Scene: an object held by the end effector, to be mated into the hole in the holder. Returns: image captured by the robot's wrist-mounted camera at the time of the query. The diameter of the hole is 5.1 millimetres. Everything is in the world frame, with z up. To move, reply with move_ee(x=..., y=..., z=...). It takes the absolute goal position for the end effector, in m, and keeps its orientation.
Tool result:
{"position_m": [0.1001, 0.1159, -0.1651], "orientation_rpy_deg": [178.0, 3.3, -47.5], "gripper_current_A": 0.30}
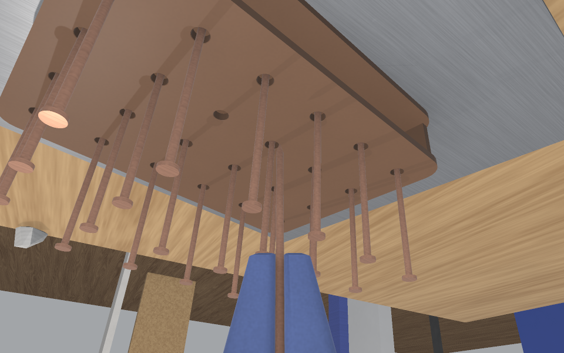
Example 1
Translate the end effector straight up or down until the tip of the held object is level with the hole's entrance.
move_ee(x=0.1001, y=0.1159, z=-0.1763)
